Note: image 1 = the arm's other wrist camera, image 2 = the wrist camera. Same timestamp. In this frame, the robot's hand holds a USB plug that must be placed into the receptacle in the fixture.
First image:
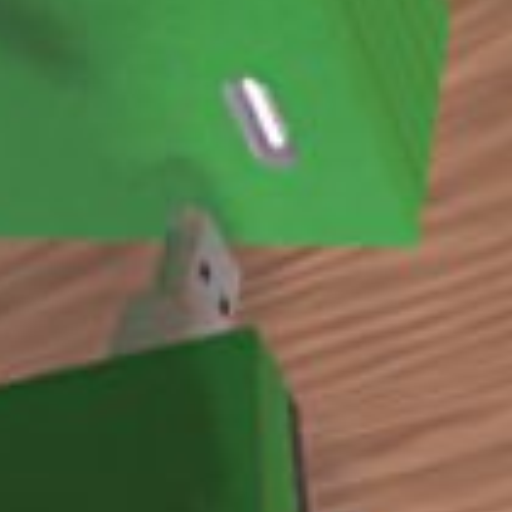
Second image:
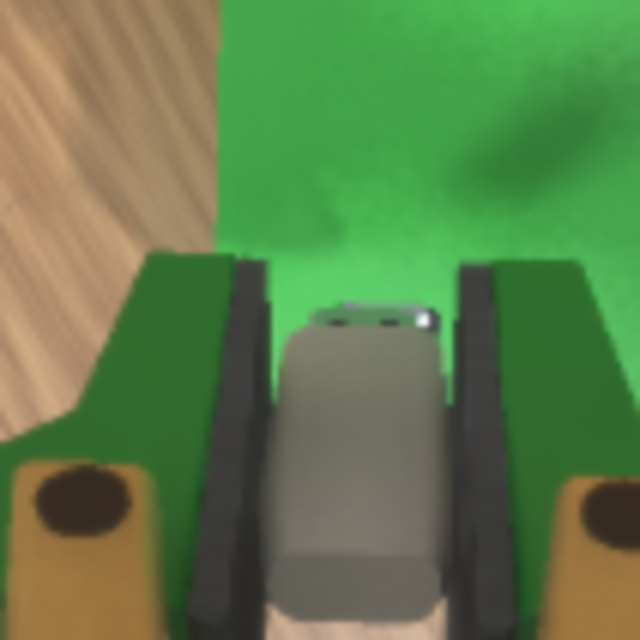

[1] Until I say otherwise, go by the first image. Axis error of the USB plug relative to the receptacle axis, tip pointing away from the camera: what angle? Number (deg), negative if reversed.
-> 0
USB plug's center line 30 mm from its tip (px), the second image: [357, 504]
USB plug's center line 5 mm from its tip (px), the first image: [190, 313]
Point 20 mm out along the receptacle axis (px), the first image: [195, 418]
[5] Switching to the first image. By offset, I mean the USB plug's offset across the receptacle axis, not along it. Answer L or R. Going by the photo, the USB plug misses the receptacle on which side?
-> L
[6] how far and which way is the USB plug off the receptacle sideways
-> 1.7 mm left
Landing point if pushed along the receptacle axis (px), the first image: [231, 140]
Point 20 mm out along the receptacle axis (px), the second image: [385, 426]
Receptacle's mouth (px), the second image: [385, 323]
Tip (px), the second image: [363, 323]
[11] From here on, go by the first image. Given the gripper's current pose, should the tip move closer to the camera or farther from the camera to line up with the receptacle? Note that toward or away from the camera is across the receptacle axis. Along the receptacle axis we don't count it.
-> Closer
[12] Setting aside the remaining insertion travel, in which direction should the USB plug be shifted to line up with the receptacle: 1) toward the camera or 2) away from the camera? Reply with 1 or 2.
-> 1
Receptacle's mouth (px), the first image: [261, 124]
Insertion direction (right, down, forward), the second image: [0.03, -0.26, 0.97]
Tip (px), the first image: [207, 241]
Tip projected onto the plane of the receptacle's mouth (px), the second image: [364, 290]
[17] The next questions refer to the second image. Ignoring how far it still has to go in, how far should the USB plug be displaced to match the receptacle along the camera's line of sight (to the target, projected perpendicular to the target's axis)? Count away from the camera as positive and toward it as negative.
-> +2.7 mm
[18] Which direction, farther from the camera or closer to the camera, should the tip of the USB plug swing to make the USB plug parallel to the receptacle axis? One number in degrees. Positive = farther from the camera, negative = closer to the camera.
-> 0
